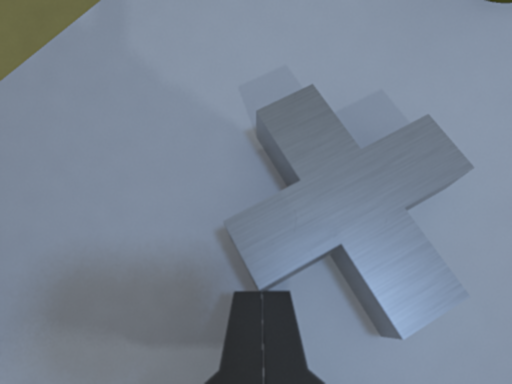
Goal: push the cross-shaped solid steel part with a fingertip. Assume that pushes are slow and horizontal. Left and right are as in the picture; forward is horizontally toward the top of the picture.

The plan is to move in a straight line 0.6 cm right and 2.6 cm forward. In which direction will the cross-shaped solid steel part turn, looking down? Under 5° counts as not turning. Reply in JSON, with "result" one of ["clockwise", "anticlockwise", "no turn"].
{"result": "clockwise"}
